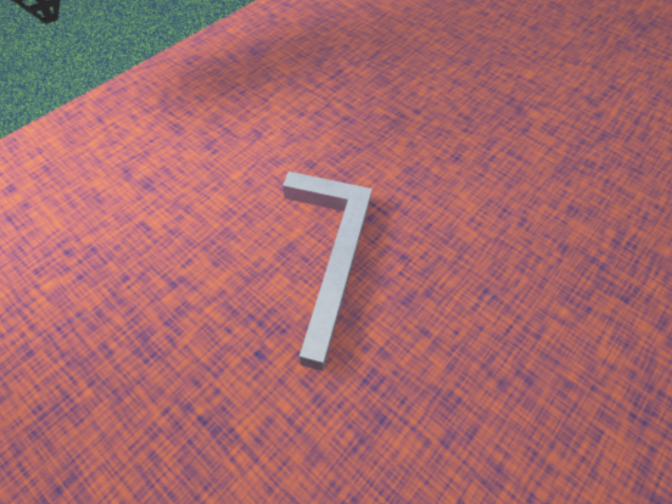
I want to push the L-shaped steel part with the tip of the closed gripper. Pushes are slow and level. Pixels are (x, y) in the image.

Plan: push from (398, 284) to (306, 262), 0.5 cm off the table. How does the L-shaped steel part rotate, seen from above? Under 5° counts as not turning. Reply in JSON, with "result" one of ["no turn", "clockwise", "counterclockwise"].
{"result": "clockwise"}
